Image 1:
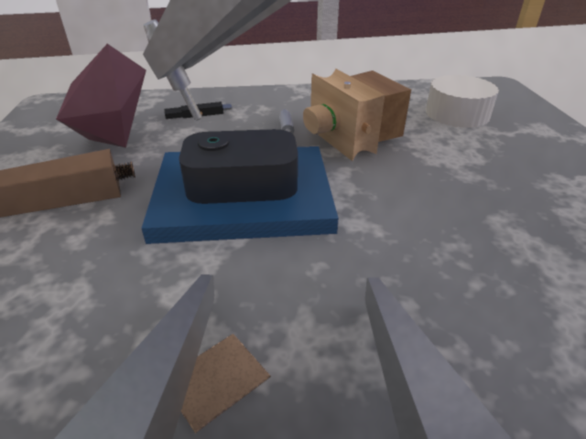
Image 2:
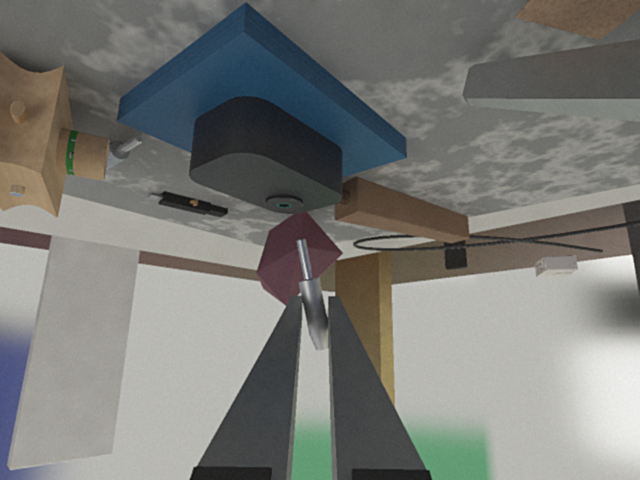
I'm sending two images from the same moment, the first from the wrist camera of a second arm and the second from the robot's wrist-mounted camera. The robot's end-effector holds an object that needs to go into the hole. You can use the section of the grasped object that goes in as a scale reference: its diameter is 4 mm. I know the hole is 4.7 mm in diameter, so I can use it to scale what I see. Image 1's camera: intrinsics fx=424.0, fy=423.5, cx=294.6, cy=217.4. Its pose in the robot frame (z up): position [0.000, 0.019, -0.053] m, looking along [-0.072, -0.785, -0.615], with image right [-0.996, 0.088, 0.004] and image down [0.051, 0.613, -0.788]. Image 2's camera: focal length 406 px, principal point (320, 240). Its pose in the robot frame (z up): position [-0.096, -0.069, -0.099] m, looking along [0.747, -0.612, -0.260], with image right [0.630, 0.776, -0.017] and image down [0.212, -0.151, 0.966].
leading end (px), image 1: (198, 118)
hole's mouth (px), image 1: (213, 139)
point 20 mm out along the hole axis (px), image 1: (208, 104)
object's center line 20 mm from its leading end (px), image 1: (179, 81)
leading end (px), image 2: (300, 238)
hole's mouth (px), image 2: (284, 205)
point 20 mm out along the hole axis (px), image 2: (282, 249)
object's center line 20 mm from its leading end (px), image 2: (309, 284)
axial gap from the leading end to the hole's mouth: 15.1 mm
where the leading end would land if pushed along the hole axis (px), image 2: (301, 206)
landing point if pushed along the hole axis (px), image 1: (202, 145)
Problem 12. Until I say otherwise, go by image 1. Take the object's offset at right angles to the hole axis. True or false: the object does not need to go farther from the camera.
False
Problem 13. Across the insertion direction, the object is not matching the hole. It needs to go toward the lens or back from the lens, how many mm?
Back from the lens, 5.1 mm.
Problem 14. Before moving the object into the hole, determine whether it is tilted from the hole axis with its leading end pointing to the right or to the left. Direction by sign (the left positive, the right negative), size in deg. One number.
-18
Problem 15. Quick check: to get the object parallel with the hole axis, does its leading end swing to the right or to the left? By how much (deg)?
18° left
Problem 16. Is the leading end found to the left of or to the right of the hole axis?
left
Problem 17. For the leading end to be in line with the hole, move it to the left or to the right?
right
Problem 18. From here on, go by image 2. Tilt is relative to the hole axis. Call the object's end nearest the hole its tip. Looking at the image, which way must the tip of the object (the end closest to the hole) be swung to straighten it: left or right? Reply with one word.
right
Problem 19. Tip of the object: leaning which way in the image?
Left
